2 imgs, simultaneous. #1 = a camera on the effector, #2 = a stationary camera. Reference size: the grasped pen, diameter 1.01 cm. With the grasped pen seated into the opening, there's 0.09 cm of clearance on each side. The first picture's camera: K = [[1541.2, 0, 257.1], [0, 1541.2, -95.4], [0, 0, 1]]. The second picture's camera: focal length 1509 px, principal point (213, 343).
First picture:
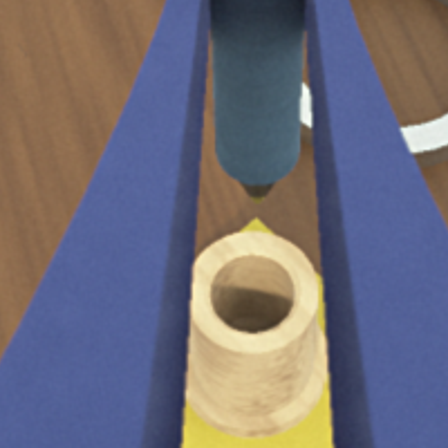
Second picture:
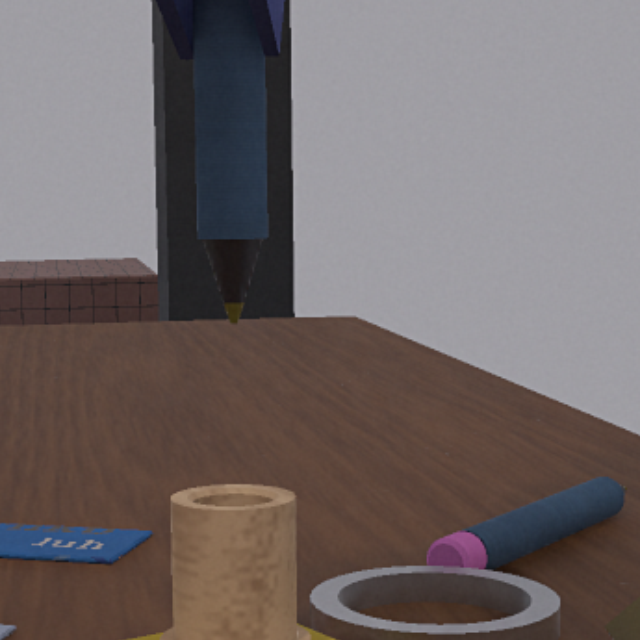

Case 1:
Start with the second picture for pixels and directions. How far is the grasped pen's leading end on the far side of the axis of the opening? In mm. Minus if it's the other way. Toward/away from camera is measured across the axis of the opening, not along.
-1
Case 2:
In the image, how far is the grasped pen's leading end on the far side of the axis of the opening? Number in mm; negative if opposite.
-1
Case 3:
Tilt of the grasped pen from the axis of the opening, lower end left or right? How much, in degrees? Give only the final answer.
0 degrees
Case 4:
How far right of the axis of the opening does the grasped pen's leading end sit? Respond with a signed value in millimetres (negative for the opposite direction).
1
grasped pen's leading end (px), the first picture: (257, 200)
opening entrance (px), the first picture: (252, 290)
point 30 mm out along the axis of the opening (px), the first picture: (251, 177)
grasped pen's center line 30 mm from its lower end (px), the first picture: (257, 62)
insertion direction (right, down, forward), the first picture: [0.00, 0.65, 0.76]
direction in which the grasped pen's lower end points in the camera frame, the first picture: [0.00, 0.65, 0.76]
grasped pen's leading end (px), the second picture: (234, 323)
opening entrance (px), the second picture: (232, 496)
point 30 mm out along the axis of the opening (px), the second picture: (229, 290)
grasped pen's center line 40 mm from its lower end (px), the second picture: (229, 40)
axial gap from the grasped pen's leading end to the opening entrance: 25 mm
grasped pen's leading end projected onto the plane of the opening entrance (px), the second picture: (237, 497)
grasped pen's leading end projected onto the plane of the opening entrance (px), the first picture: (257, 293)
